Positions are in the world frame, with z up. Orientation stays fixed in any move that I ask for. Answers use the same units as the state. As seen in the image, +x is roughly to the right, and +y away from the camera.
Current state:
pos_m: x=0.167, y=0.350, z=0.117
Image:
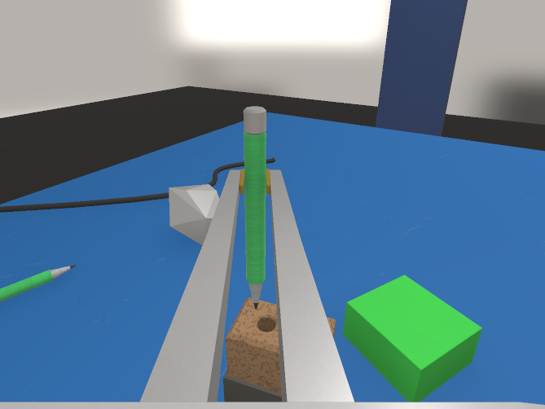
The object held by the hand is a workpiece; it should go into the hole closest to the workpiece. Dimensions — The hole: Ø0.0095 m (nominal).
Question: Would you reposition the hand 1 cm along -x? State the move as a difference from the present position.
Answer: x=-0.010, y=0.000, z=0.000
